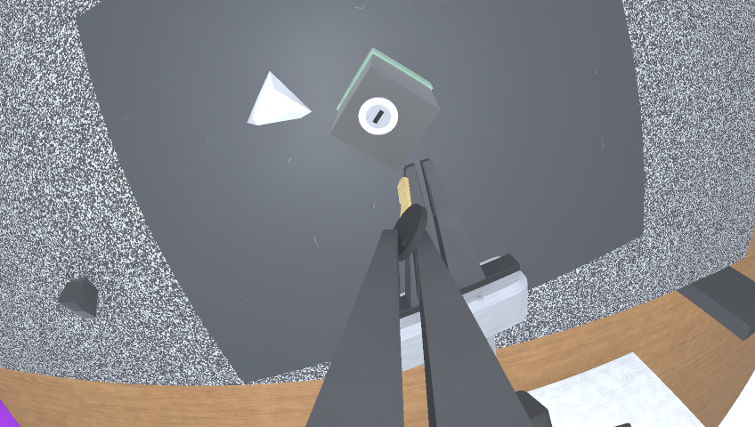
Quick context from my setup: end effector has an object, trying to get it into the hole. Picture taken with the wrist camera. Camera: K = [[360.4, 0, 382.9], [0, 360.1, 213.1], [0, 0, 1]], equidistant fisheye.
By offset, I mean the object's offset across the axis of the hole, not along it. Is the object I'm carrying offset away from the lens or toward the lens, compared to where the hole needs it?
It's offset away from the lens.

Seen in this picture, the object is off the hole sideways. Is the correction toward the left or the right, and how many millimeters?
Toward the left, 11 mm

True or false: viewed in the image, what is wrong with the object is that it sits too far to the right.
True

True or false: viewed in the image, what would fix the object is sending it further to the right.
False

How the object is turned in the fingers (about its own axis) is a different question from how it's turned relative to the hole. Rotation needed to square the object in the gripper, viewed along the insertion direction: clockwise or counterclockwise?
Counterclockwise
